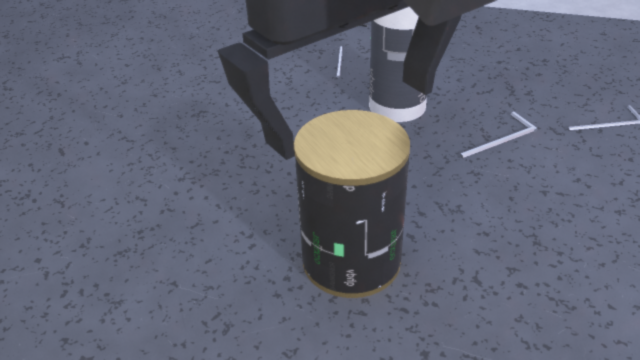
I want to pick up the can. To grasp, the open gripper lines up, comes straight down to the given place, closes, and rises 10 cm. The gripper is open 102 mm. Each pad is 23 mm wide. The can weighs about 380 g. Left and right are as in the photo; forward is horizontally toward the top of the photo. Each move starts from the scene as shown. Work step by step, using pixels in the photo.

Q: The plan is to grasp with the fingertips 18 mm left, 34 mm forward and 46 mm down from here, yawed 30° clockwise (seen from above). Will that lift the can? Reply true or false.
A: Open fingertips: (253, 150) and (395, 136)
Their height above the table: 84 mm
Way in: clear.
The fingers overlap it by 26 mm from their tips.
They meet a corner or a slope.
That's too steep for friction to hold.
Answer: false

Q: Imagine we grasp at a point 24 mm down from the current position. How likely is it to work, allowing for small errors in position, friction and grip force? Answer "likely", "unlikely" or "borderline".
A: Open fingertips: (287, 178) and (411, 118)
Their height above the table: 106 mm
Way in: clear.
The fingers overlap it by 4 mm from their tips.
Width at the pads: 73 mm
Once gripped, the pads press on it head-on.
Weight: about 380 g
Center of mass: (351, 205), 1 mm horizontally from the middle of where it's gripped
The pads can hold that.
Answer: likely
